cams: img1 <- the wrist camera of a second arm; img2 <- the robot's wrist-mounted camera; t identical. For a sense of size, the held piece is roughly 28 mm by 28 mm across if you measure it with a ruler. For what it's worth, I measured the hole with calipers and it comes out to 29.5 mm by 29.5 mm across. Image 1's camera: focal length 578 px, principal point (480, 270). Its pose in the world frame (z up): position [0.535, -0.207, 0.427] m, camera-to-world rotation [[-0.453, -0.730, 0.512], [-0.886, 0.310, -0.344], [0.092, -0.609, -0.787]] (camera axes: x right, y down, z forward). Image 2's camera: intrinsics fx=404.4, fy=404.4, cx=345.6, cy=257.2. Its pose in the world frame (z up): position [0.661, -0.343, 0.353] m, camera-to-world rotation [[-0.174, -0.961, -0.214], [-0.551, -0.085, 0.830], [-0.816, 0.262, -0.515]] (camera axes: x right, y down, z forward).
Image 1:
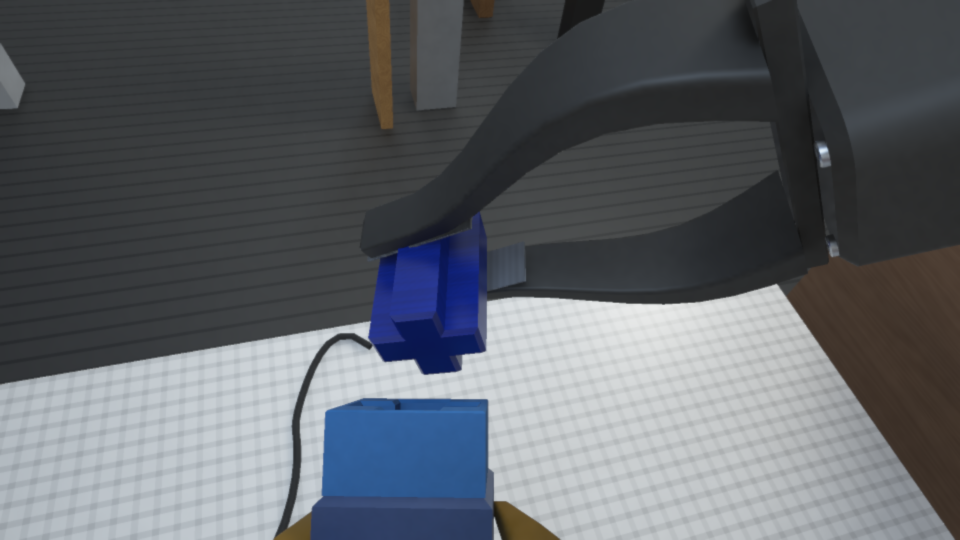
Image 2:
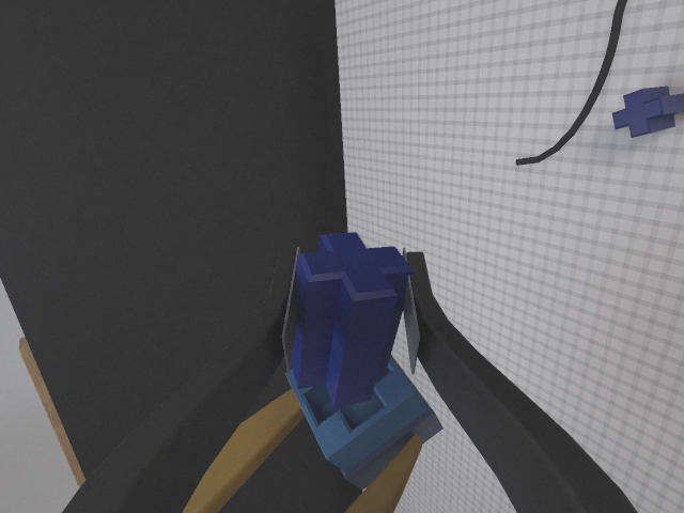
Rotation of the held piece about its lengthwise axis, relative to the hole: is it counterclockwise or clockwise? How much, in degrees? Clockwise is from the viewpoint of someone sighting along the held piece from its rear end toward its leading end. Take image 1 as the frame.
9 deg clockwise

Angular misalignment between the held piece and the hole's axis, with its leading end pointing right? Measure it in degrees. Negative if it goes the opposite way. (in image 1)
-3

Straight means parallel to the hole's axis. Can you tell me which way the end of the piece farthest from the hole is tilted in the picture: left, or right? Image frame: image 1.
Right

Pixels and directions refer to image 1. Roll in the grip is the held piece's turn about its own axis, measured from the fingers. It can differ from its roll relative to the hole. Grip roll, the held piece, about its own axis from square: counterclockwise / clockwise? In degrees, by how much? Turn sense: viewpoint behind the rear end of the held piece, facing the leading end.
19 deg counterclockwise

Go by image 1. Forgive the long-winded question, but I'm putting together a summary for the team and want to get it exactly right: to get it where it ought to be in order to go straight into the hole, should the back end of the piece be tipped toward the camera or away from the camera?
Toward

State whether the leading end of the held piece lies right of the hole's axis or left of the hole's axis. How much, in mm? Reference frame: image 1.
3 mm right

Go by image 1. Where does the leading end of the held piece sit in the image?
(427, 348)

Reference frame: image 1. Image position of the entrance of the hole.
(416, 403)

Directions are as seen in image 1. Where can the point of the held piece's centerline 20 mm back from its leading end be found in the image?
(432, 286)

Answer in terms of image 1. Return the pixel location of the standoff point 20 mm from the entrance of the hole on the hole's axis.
(418, 322)

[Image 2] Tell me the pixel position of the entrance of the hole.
(345, 381)

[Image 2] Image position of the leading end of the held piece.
(337, 368)

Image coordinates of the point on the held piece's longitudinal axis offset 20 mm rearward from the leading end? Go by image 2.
(345, 322)

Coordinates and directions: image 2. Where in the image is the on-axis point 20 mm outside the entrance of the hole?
(323, 356)

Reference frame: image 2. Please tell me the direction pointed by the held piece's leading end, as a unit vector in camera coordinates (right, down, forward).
[-0.13, 0.82, 0.56]

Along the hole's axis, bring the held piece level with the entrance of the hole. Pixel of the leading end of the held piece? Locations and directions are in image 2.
(351, 384)

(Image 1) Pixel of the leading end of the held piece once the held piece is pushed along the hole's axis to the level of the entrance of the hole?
(426, 403)
